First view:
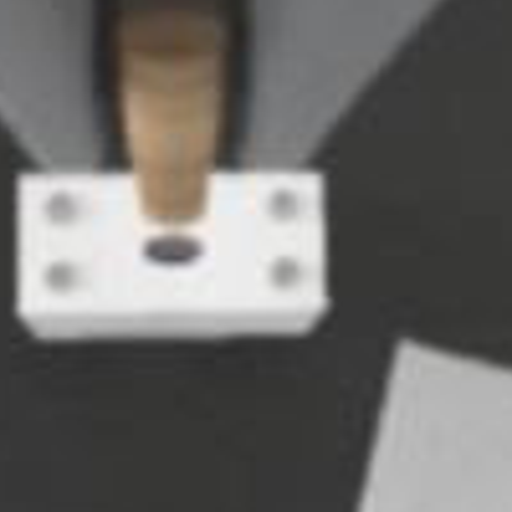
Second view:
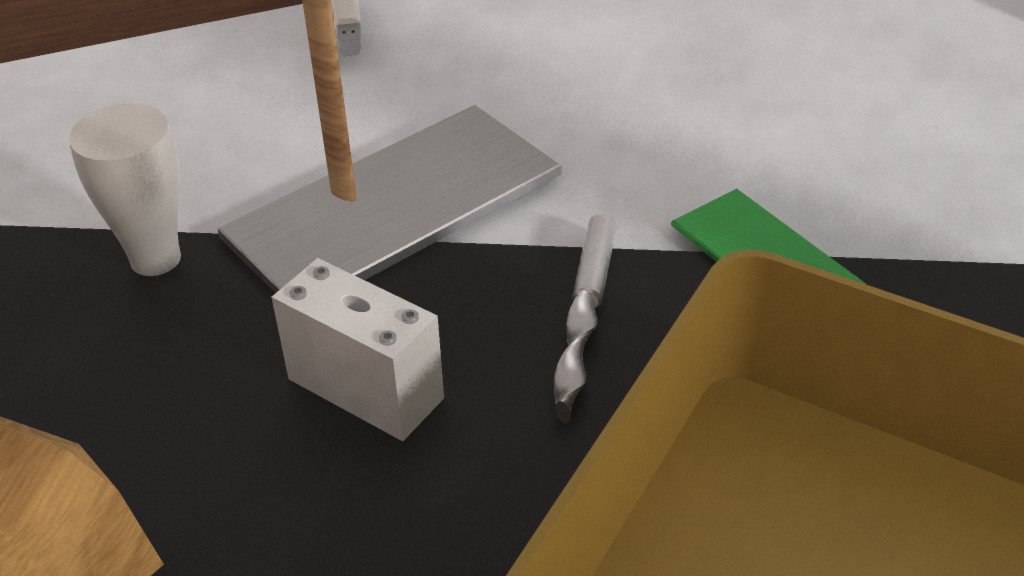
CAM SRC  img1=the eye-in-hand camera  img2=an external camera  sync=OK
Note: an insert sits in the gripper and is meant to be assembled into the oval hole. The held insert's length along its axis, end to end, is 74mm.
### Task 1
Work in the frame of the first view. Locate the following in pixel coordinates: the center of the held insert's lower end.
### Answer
(173, 212)
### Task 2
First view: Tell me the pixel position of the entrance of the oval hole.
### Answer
(173, 250)
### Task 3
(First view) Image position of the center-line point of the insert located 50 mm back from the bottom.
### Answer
(172, 111)
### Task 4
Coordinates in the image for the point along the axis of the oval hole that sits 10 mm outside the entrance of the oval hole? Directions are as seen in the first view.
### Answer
(173, 238)
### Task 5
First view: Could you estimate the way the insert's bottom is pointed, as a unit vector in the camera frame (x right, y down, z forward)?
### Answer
[-0.05, 0.27, 0.96]
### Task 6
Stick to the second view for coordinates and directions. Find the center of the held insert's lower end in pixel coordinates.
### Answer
(343, 194)
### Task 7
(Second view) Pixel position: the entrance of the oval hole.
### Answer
(355, 303)
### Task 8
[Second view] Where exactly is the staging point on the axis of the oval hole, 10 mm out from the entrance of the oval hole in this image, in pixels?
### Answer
(352, 276)
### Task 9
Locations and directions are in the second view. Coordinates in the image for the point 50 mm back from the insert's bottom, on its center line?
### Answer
(319, 19)
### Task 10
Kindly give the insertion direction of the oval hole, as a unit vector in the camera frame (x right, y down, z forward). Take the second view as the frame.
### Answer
[0.02, 0.73, 0.69]
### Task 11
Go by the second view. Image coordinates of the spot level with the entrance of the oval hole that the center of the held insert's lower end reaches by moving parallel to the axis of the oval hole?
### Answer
(358, 300)
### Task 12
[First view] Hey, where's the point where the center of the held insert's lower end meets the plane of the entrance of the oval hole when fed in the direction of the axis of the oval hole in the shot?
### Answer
(173, 258)
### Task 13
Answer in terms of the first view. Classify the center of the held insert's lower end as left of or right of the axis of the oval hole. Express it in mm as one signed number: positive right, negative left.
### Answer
0
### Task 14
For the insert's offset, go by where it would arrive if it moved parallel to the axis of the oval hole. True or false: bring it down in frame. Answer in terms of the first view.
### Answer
False
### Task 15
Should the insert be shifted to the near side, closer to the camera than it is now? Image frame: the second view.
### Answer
Yes
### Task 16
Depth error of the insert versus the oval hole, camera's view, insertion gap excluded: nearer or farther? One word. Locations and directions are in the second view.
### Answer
farther
